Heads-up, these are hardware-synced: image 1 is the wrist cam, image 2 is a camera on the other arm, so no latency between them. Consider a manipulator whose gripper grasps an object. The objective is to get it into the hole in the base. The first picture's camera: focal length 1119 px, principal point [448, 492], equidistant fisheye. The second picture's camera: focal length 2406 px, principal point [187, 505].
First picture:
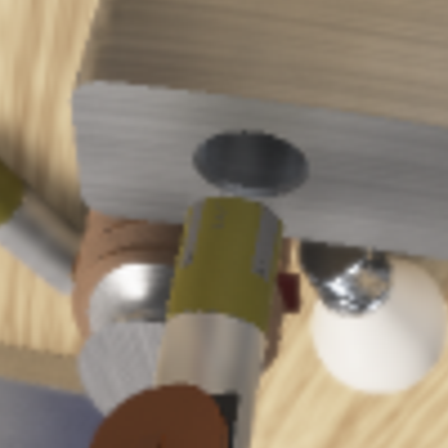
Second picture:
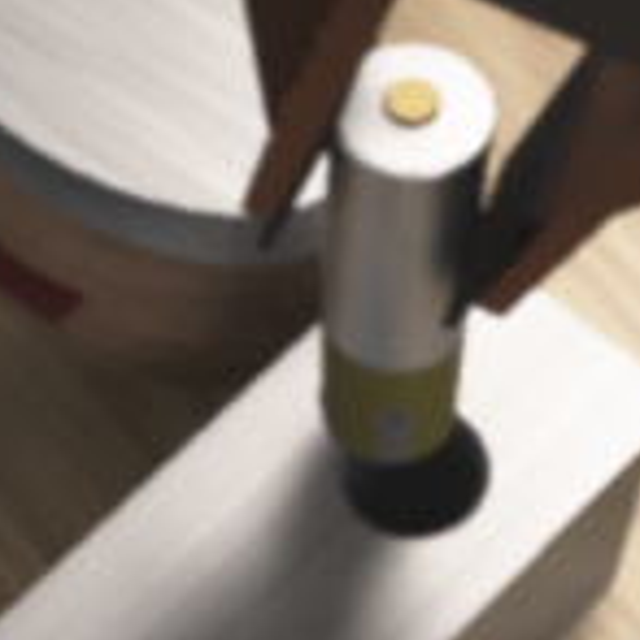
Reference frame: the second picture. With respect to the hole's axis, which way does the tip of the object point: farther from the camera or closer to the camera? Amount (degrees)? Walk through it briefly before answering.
If it were straight, the object would be seen about 29° from end-on
It's seen about 31° from end-on
Its rear end leans 31 - 29 = 2° farther from the camera, so its tip points closer to the camera
So: closer, 2 degrees

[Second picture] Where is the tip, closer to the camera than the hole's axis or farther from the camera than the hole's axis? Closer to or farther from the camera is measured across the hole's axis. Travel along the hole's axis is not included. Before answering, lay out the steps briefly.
The second picture: tip at [387, 405], hole at [411, 468]
The first picture: tip at [235, 220], hole at [251, 165]
Let g be the gap along the axis, d the offset away from the second picture's camera, and s the offset to the right in the second picture
s ≈ -3.1 mm
In the second picture it looks 6.3 mm out along the axis: 0.46 g + 0.89 d + 0.01 s = 6.3
In the first picture it looks 8.2 mm out along the axis: 0.83 g + 0.35 d - 0.44 s = 8.2
Solving: g = 6.7 mm, d = 3.7 mm
So: farther
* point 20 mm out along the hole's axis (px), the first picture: [233, 286]
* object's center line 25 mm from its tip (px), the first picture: [207, 378]
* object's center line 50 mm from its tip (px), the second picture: [411, 107]
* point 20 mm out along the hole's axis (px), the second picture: [421, 376]
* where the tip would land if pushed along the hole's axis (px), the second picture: [385, 434]
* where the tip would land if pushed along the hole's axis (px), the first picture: [241, 182]
